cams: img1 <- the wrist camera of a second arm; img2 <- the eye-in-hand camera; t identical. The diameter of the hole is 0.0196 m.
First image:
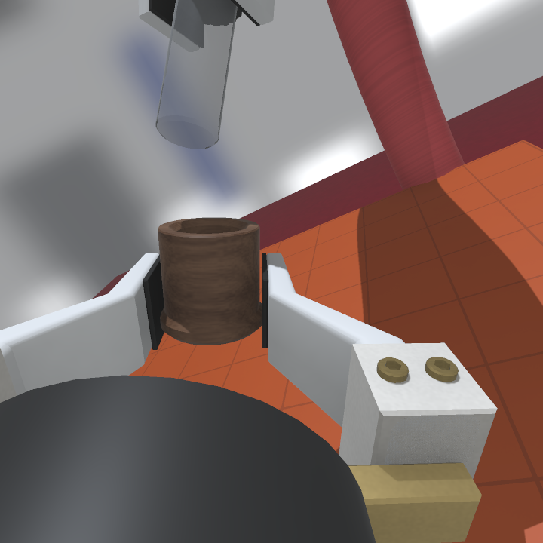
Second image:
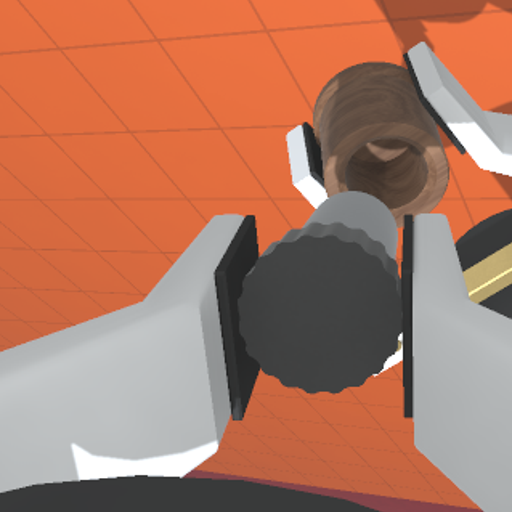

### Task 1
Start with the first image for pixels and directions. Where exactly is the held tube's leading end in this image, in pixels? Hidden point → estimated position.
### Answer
(187, 135)
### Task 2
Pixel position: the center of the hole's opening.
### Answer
(209, 225)
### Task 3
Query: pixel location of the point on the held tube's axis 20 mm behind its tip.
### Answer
(196, 72)
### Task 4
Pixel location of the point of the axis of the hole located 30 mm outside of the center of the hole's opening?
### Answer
(204, 114)
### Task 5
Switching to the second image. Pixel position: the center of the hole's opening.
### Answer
(387, 179)
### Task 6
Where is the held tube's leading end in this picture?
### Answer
(353, 234)
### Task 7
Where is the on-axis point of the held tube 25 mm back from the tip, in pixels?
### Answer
(341, 263)
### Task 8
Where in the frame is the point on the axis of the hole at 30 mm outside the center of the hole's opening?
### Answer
(404, 258)
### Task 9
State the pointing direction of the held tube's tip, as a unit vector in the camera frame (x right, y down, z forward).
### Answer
[-0.05, -0.22, 0.97]
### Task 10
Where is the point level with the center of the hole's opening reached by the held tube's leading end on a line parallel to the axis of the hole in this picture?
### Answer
(345, 170)
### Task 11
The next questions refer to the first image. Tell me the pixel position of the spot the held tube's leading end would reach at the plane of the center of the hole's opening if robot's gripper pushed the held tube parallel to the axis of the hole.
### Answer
(192, 220)
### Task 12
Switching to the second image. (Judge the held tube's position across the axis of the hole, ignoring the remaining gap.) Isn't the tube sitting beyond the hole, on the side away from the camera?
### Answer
No
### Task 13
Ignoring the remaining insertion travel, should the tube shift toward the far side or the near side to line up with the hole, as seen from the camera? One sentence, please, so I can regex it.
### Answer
It should shift toward the far side.
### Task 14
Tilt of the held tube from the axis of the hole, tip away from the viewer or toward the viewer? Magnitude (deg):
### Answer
25° away
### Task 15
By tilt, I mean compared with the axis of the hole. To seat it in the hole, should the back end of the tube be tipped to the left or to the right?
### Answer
right
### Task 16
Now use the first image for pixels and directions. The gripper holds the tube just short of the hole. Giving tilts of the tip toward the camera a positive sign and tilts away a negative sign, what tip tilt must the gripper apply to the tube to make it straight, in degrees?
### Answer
-24°
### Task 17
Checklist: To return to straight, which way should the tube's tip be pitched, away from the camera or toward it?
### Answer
The tip should be pitched 24° away from the camera.
